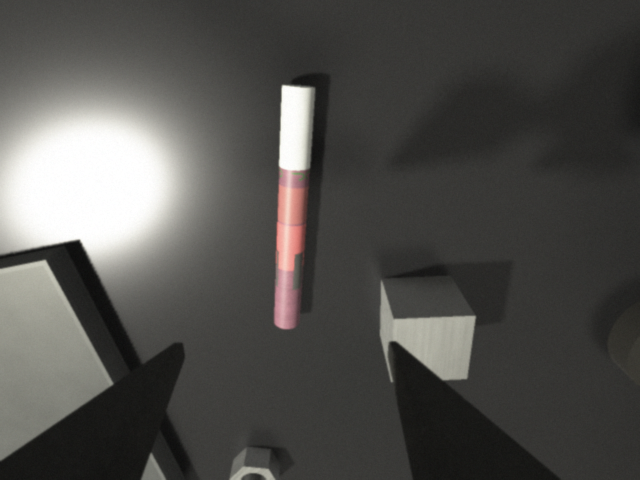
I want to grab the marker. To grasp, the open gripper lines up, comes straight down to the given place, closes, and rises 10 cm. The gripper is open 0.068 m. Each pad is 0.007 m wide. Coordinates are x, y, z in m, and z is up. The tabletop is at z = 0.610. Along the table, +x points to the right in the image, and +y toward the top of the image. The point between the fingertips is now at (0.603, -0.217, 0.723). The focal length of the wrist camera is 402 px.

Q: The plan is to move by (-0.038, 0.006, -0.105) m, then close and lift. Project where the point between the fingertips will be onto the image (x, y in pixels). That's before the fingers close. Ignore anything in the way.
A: (231, 219)

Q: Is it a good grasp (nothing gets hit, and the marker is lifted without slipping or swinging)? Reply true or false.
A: false
